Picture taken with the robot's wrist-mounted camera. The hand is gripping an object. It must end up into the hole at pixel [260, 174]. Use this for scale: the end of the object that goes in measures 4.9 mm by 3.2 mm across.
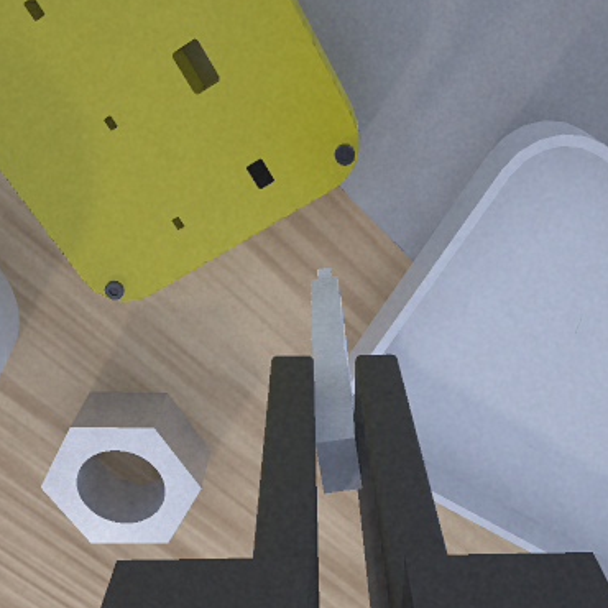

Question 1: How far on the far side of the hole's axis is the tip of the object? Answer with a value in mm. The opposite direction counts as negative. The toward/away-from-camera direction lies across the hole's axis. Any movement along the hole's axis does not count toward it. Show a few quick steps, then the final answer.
Tip at (325, 278), hole at (260, 174)
Gap along the axis ≈ 7.2 mm
Pushed straight in, it lands at (325, 267)
Its miss has a component of 81.8 px to the far side
Scale that way ≈ 4.24 px/mm
Offset = 81.8 / 4.24 = 19.3 mm
=> 19.3
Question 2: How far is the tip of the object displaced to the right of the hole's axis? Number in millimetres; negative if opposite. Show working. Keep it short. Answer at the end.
Tip at (325, 278), hole at (260, 174)
Gap along the axis ≈ 7.2 mm
Pushed straight in, it lands at (325, 267)
Its miss has a component of 77.8 px right
Scale that way ≈ 4.3 px/mm
Offset = 77.8 / 4.3 = 18.1 mm
=> 18.1
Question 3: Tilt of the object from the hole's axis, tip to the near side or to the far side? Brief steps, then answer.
If it were straight, the object would be seen about 20° from end-on
It's seen about 17° from end-on
Its rear end leans 20 - 17 = 3° to the near side, so its tip points to the far side
=> Far side
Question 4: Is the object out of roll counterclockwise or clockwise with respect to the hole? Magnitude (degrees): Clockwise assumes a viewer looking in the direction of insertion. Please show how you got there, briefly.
Across its tip, its midline runs from (318, 279) to (332, 277)
Matched to the hole, that would run from (319, 281) to (331, 274)
So it's rolled about 21° clockwise
=> Clockwise, 21 deg
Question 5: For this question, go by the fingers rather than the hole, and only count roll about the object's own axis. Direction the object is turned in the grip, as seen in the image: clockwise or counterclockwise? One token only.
counterclockwise
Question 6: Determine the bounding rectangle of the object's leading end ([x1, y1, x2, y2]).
[317, 266, 333, 289]
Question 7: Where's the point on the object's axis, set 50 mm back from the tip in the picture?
(331, 363)
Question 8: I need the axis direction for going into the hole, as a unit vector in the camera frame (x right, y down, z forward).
[0.00, -0.51, 0.86]
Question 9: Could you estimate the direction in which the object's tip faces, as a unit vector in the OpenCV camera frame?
[-0.03, -0.47, 0.88]
